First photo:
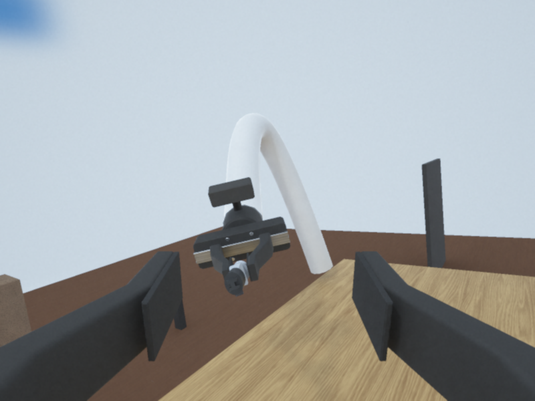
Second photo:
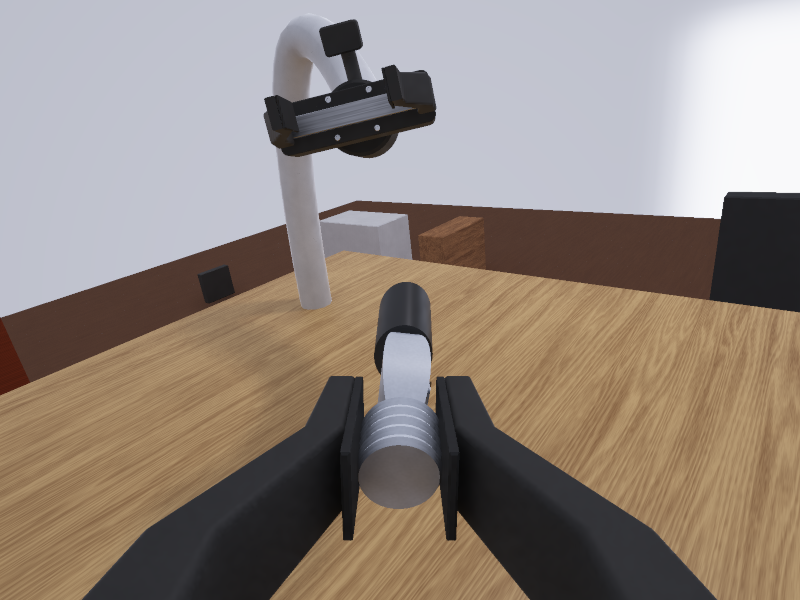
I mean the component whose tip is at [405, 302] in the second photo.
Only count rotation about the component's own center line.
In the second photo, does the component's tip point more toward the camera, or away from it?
away
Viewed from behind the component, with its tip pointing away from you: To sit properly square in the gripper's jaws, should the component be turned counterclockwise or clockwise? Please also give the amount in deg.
counterclockwise, 6°
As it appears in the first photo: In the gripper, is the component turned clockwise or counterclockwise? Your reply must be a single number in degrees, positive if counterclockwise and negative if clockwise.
6
